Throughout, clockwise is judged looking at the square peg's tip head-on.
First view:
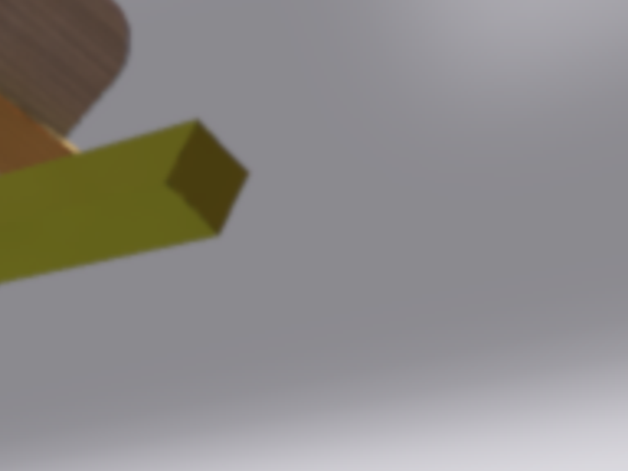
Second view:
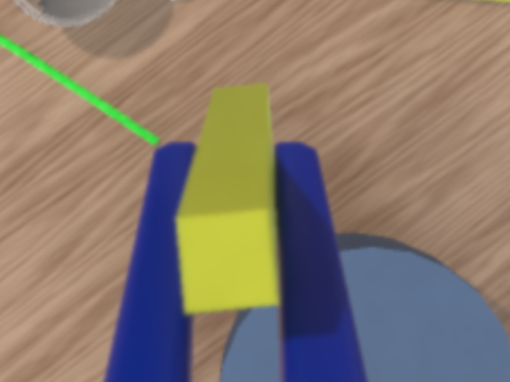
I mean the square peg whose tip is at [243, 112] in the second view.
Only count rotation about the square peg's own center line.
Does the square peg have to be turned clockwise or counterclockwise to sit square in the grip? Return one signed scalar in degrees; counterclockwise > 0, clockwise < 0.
5.7
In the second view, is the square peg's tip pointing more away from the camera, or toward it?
away
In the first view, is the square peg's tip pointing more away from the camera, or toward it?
toward
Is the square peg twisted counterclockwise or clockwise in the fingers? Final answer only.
clockwise
